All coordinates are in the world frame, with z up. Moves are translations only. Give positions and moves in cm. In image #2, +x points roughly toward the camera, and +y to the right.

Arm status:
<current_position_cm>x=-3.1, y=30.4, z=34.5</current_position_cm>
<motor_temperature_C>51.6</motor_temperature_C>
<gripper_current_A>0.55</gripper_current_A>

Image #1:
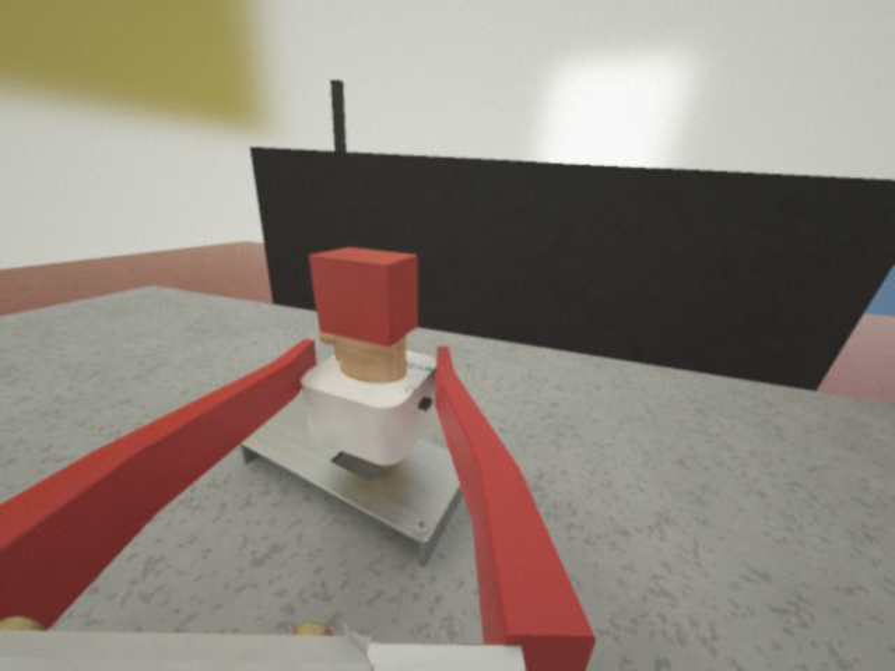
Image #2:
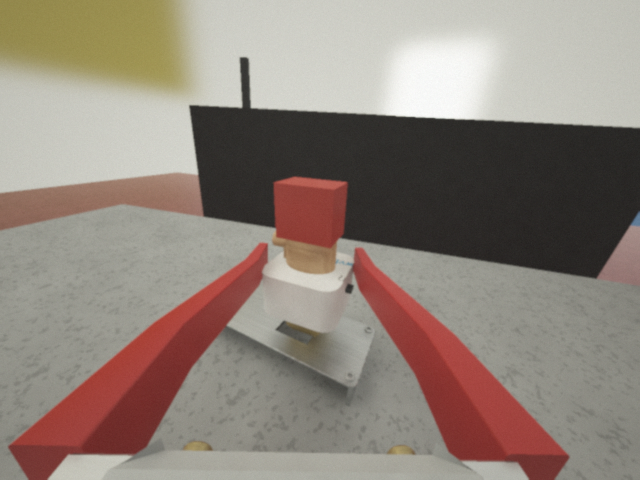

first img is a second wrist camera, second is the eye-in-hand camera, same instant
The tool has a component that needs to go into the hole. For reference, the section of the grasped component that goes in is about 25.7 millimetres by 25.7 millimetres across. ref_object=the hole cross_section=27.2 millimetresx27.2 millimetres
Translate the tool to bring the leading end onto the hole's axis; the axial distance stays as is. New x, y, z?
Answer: x=-3.3, y=29.7, z=34.5

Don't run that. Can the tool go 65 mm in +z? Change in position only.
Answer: x=0.0, y=0.0, z=6.5

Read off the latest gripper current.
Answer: 0.55 A
